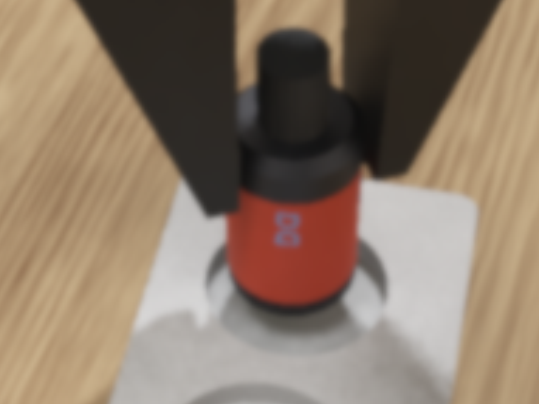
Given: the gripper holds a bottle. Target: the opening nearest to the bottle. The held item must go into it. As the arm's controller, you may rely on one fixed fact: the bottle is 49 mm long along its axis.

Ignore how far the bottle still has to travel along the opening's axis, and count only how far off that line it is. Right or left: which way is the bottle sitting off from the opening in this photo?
left

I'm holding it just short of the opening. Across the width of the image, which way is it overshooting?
To the left.

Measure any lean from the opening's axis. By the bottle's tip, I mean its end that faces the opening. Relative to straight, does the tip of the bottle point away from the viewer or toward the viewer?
away

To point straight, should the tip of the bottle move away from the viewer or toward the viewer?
toward
